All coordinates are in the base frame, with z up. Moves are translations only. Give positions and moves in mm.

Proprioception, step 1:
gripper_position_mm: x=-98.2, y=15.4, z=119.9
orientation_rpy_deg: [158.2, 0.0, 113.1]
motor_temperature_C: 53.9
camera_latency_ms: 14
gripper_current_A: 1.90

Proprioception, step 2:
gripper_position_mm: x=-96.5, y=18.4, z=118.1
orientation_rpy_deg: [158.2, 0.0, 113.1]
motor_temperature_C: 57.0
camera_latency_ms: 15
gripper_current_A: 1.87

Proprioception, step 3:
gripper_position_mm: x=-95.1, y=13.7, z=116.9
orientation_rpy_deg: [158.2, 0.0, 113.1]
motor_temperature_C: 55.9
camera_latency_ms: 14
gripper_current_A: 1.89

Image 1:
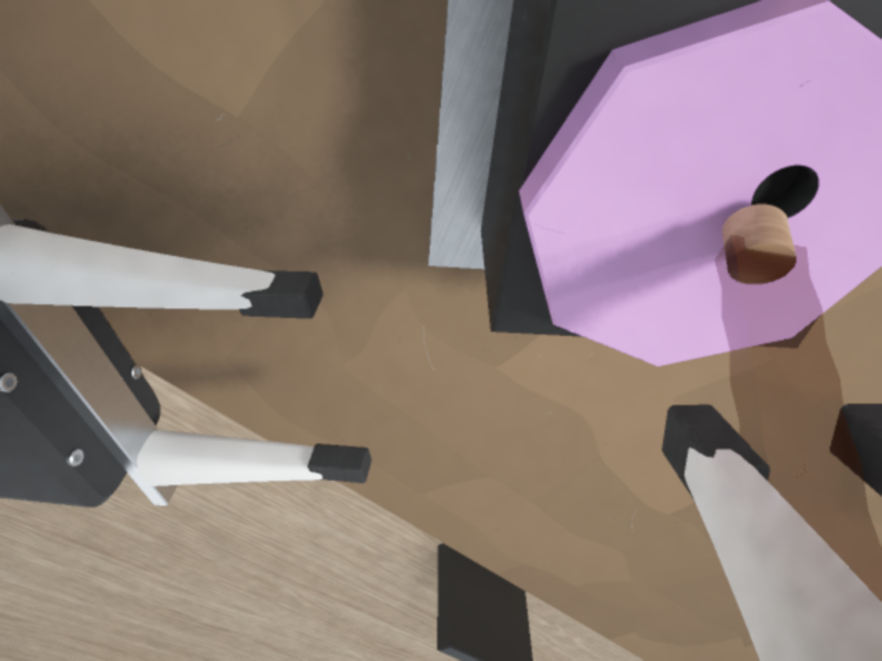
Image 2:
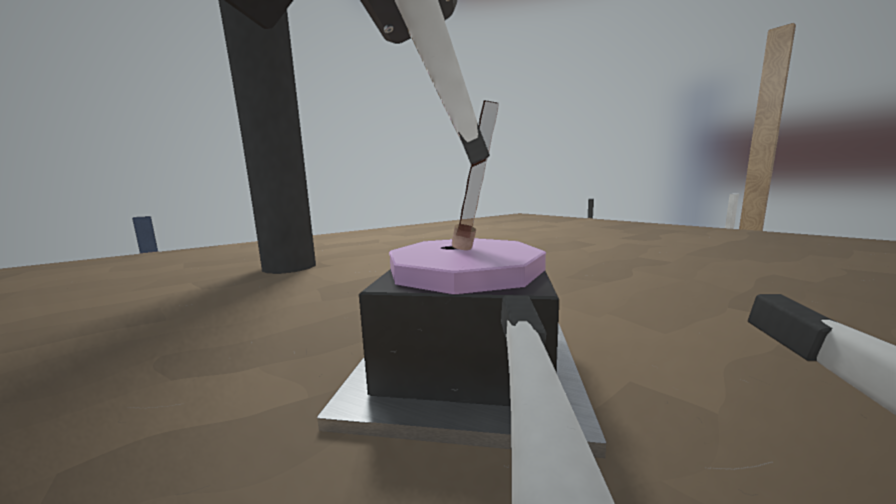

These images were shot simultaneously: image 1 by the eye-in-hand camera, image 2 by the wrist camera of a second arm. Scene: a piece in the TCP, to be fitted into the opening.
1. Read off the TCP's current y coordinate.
13.7 mm
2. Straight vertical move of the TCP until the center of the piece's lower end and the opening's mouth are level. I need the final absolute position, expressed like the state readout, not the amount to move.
x=-95.1, y=13.7, z=115.1
